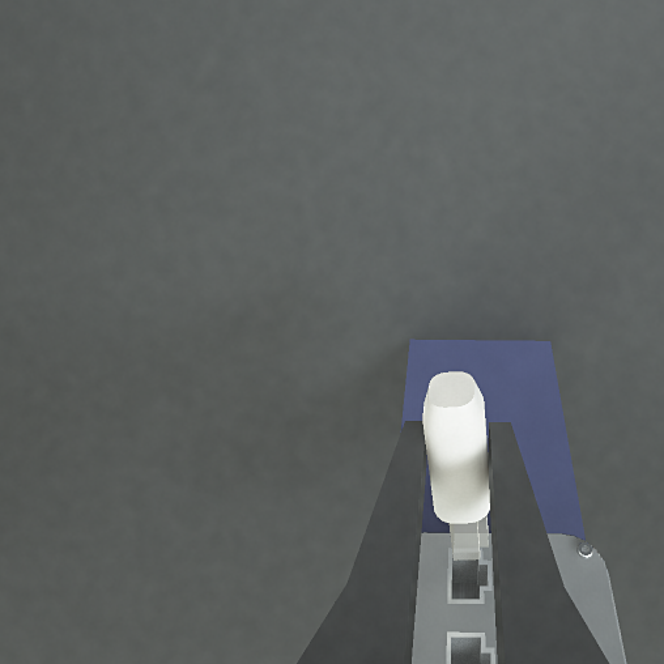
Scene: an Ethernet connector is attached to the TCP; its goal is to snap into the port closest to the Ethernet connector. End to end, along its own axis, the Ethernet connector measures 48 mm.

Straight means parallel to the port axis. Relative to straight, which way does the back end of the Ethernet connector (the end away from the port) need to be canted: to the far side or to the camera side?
Camera side
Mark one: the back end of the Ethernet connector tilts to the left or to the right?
left
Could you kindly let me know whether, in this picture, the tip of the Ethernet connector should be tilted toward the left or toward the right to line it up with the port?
The tip should be tilted toward the left.
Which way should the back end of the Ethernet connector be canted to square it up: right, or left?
It should be canted right.
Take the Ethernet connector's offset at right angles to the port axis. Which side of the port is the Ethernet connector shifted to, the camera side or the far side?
The far side, 1.2 mm.
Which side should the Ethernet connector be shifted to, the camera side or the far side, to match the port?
The camera side, 1.2 mm.
